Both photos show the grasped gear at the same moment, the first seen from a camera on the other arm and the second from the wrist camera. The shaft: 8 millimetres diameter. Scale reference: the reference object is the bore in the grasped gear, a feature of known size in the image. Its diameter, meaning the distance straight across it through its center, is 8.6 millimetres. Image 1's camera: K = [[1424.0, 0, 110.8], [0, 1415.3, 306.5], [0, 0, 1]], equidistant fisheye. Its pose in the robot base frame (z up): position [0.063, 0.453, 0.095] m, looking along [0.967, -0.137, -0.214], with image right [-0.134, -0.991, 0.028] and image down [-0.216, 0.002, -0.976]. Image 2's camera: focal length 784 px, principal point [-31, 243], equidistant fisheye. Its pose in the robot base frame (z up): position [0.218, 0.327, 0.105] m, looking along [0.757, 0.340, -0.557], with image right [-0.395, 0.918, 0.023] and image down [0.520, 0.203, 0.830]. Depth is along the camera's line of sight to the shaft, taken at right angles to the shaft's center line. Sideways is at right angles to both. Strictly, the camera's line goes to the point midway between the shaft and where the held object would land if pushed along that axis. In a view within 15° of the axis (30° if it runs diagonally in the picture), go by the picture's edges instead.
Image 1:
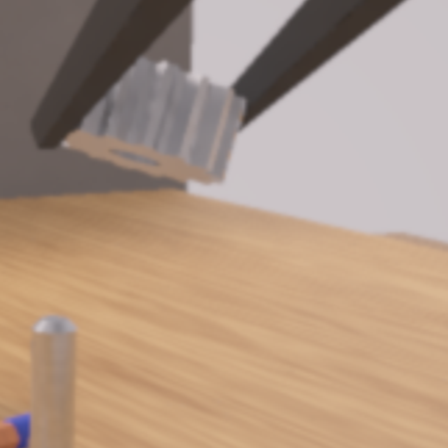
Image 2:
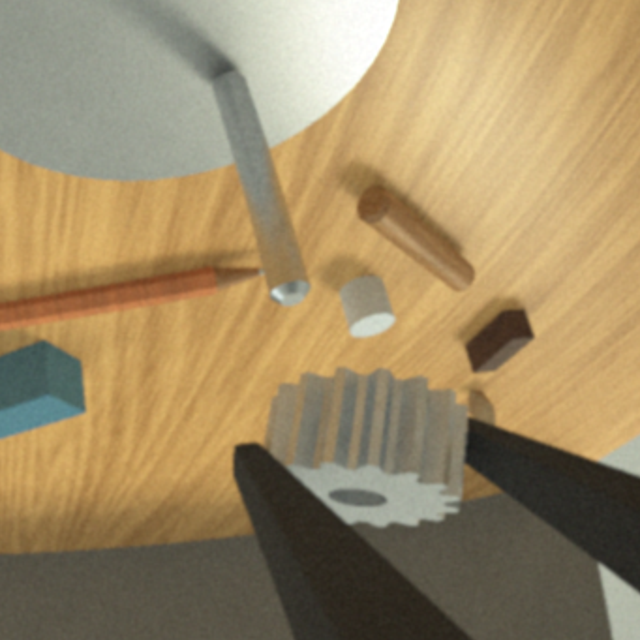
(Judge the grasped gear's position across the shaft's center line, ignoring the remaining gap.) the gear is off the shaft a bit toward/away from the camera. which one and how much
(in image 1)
toward, 16.6 mm
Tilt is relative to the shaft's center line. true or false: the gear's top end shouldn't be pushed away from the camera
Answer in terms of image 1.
true
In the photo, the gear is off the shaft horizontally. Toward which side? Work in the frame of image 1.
The right side
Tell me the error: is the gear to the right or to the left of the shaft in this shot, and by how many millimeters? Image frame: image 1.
To the right, 12.4 millimeters
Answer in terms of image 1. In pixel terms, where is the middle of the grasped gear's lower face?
[133, 157]
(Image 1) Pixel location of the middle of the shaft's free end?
[54, 318]
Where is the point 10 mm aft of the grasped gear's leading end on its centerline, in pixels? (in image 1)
[151, 97]
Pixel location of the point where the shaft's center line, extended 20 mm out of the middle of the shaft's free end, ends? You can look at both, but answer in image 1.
[56, 204]
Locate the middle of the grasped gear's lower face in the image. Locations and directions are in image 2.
[369, 411]
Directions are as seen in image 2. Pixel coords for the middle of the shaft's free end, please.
[292, 299]
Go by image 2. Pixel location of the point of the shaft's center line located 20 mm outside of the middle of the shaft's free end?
[316, 400]
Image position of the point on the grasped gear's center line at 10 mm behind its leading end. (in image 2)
[360, 477]
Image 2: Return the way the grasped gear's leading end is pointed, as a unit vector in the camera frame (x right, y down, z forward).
[0.32, -0.83, 0.46]
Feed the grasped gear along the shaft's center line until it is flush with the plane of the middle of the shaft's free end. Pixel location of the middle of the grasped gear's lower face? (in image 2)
[321, 236]
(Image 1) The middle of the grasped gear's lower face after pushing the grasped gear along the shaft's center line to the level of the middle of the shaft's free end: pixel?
[128, 343]
